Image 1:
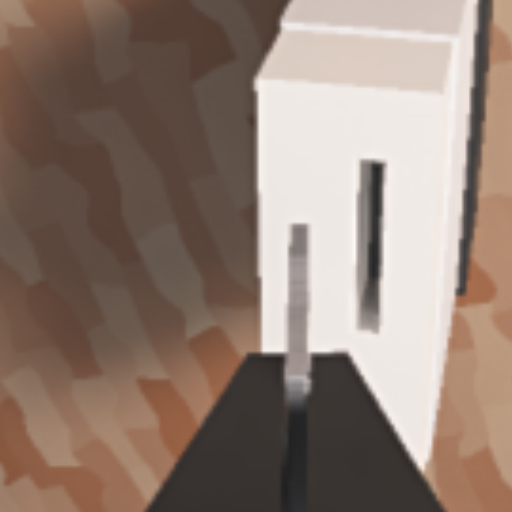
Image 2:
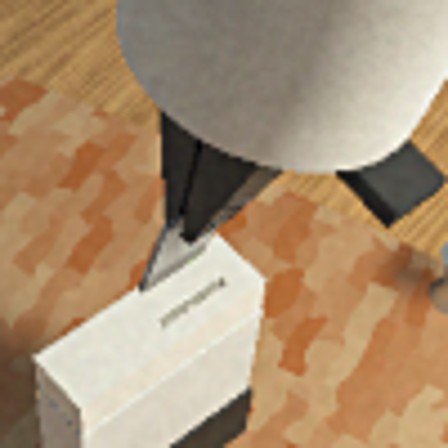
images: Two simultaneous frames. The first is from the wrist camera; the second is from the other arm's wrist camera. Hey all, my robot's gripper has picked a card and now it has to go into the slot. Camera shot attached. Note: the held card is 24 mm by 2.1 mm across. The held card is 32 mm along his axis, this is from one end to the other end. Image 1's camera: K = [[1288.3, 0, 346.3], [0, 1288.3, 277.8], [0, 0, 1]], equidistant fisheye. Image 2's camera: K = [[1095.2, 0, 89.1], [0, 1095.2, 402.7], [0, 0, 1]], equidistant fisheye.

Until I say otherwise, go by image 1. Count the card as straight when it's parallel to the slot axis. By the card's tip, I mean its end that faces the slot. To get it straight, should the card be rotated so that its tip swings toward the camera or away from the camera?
Toward the camera
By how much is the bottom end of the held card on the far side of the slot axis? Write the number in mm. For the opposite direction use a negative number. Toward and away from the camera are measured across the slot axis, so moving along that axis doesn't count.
4
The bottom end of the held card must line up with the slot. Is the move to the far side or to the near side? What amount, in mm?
4 mm to the near side
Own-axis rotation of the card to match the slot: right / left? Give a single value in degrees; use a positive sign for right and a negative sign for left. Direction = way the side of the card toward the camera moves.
2
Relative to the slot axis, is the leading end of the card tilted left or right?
Left
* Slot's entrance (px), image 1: (367, 251)
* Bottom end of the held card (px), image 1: (301, 314)
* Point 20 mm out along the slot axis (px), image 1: (341, 349)
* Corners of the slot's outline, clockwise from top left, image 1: (357, 160), (383, 163), (377, 334), (353, 332)
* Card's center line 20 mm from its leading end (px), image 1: (300, 411)
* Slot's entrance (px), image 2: (191, 301)
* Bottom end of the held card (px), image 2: (170, 271)
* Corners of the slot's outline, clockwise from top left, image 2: (155, 320), (220, 276), (227, 282), (162, 327)
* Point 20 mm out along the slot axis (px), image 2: (195, 259)
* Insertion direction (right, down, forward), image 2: [0.02, 0.49, 0.87]
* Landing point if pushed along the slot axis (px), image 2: (169, 292)
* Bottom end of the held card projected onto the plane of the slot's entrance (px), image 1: (316, 266)
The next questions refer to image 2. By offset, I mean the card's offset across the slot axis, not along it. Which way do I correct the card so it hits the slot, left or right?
right
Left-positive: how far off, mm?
7 mm
